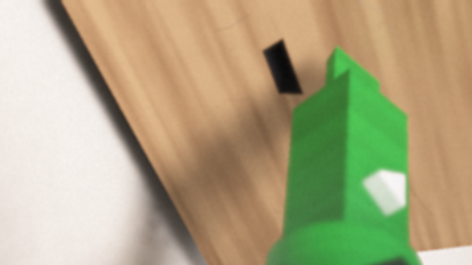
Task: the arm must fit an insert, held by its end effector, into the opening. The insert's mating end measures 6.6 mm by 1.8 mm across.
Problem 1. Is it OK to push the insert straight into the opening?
Not yet. Tilt the insert's back end 3° left, pivoting on its tip. Turn it 27° clockwise, as seen from its back end. Move the insert 7.1 mm left and 2.4 mm away from the camera. Then push it straight in.
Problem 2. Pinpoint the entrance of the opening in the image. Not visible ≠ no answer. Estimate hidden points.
[282, 70]
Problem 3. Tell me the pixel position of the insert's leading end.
[351, 68]
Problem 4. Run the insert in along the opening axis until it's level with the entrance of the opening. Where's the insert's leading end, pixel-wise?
[352, 56]
